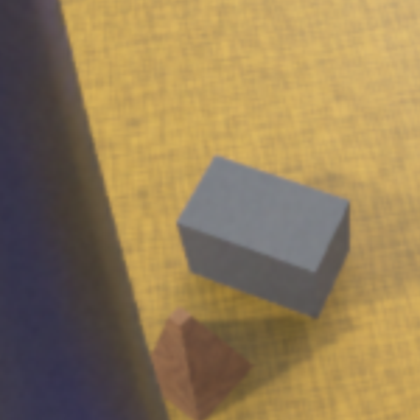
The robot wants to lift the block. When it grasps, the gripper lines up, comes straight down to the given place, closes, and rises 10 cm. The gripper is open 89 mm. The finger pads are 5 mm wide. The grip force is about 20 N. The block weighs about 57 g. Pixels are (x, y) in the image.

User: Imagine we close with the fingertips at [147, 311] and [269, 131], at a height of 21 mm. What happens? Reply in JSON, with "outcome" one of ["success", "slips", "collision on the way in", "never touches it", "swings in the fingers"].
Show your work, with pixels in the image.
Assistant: Way in: clear.
The fingers overlap it by 15 mm from their tips.
Width at the pads: 31 mm
Once gripped, the pads press on it about 5° from head-on.
Weight: about 57 g
Center of mass: [266, 237], 22 mm horizontally from the middle of where it's gripped
The pads can hold that.
Answer: {"outcome": "success"}
